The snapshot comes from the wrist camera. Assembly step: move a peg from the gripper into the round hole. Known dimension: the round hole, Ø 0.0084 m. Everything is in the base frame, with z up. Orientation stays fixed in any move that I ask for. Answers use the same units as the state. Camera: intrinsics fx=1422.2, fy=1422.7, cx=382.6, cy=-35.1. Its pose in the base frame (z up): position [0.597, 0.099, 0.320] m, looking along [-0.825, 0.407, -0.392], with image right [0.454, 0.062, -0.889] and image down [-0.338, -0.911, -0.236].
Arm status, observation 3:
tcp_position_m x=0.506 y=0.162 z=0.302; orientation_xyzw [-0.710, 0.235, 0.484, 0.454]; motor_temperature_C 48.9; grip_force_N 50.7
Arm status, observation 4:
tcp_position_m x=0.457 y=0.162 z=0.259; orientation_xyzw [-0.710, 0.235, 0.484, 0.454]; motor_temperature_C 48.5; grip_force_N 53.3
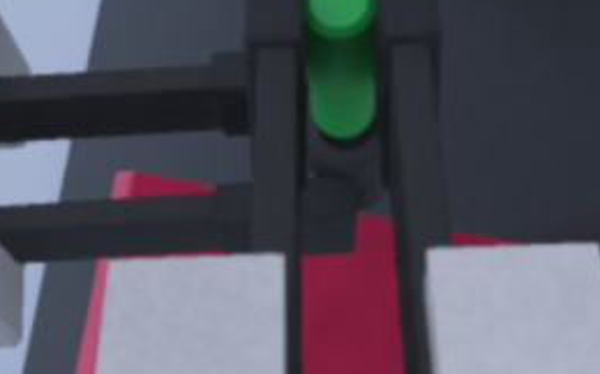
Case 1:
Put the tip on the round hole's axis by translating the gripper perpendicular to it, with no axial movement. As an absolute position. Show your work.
Now at x=0.457 y=0.162 z=0.259
Move by x=0.000 y=0.002 z=0.000
x: 0.457 + 0.000 = 0.457
y: 0.162 + 0.002 = 0.164
z: 0.259 + 0.000 = 0.259
Answer: x=0.457 y=0.164 z=0.259
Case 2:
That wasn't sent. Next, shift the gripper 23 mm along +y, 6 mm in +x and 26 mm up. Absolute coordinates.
x=0.463 y=0.185 z=0.285
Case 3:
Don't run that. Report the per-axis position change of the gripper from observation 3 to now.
x=-0.049 y=0.000 z=-0.043
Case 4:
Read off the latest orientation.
[-0.710, 0.235, 0.484, 0.454]
